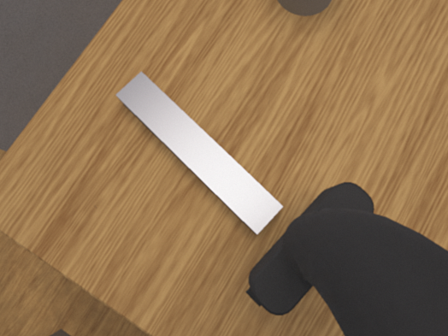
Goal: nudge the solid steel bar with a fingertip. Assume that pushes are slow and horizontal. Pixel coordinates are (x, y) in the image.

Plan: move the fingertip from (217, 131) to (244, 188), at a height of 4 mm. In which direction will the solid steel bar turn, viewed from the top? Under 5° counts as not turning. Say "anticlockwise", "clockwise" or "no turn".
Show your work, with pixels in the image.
In the image, it goes mostly down.
The center of mass is at (197, 151).
The push's line passes right of the center of mass.
Pushing down, right of the center of mass, turns it clockwise.
Answer: clockwise
